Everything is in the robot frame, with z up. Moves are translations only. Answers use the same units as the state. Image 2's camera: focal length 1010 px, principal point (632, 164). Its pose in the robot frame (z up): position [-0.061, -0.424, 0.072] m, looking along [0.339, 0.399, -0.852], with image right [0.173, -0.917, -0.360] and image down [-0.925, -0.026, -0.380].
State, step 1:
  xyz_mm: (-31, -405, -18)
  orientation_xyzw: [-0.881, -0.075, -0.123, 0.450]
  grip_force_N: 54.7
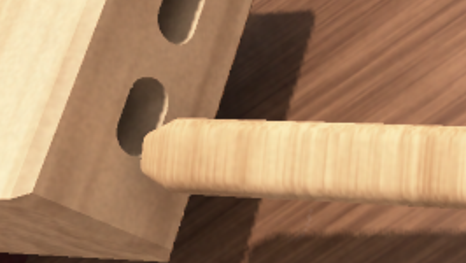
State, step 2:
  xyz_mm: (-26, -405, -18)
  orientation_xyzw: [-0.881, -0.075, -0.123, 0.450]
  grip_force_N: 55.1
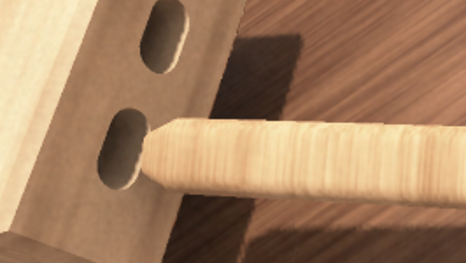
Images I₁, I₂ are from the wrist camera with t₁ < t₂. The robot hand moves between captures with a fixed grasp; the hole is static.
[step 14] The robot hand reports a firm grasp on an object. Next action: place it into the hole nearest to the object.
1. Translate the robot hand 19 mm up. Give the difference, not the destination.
(0, 0, 19)
